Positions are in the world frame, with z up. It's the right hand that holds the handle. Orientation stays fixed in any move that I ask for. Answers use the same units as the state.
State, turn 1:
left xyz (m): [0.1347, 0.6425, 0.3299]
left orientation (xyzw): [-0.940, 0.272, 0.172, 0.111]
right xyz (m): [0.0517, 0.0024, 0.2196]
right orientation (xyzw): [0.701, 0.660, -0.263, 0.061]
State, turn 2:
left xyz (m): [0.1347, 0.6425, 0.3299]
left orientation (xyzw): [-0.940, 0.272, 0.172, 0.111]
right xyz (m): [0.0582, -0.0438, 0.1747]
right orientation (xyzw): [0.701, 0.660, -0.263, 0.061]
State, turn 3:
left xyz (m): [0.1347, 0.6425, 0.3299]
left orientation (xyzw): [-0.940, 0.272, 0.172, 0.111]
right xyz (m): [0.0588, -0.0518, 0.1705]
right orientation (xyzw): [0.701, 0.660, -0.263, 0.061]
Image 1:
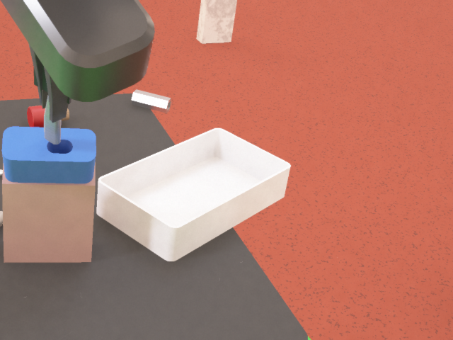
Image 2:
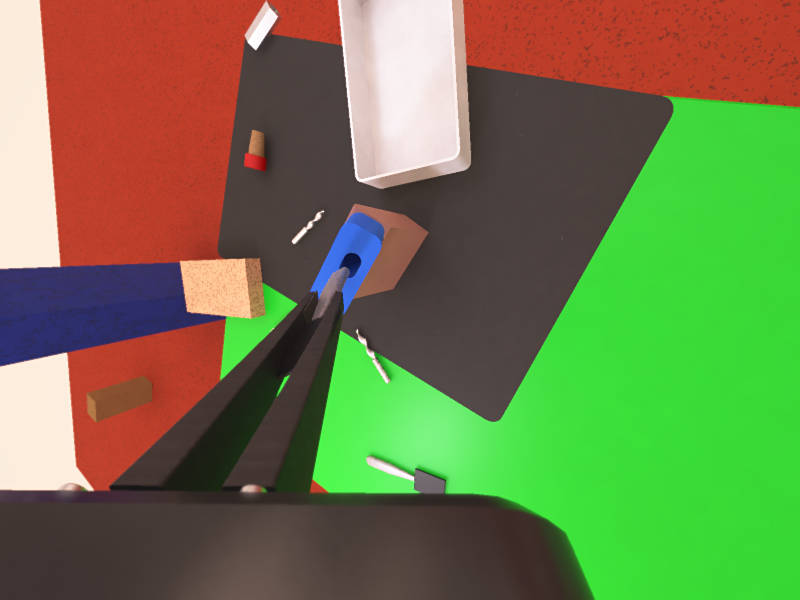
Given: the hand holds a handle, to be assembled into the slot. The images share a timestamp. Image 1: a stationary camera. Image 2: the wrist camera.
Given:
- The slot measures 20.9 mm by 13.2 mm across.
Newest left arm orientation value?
[-0.940, 0.272, 0.172, 0.111]

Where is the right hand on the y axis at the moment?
-0.0518 m
